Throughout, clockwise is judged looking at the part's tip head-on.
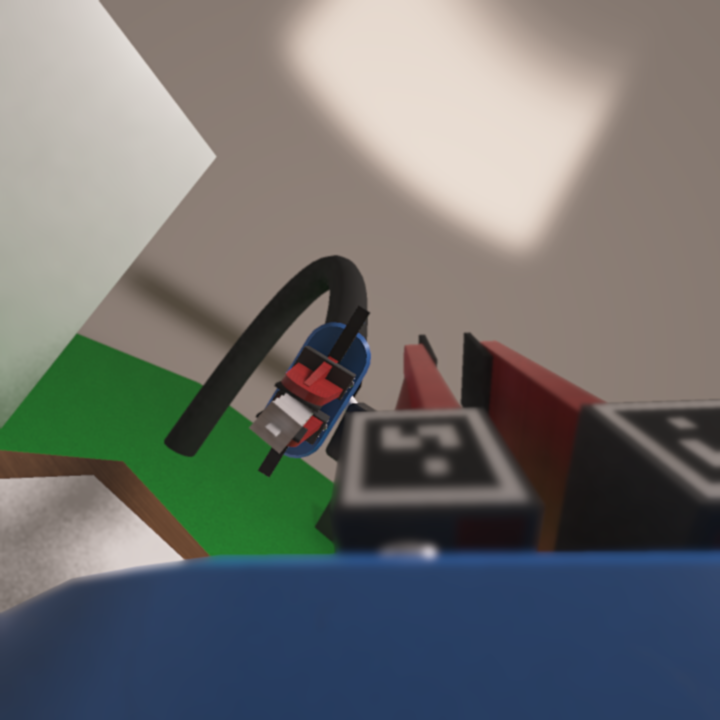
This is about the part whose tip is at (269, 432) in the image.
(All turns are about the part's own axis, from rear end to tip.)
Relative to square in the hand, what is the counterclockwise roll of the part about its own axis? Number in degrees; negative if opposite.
-8.6
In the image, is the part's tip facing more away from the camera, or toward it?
toward
